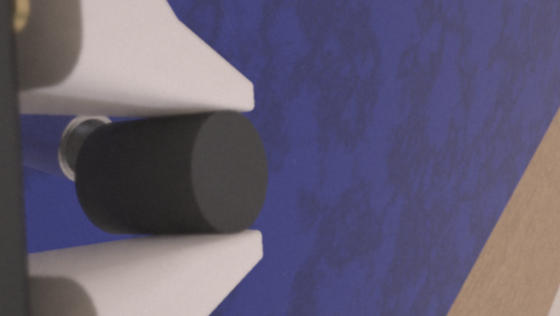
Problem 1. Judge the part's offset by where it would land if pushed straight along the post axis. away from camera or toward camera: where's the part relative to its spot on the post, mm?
toward camera, 2.7 mm
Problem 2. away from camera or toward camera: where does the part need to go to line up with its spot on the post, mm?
away from camera, 2.7 mm
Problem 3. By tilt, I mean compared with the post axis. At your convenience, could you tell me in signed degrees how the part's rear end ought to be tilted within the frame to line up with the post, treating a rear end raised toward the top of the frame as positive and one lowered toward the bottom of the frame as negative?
-15°
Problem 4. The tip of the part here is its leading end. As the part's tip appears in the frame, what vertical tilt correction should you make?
Tip tilted up
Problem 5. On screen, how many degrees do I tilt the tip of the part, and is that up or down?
15°, up
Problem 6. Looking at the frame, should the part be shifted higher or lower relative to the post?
Higher
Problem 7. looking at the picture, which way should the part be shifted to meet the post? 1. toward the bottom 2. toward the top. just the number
2
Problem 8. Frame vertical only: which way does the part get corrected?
Toward the top
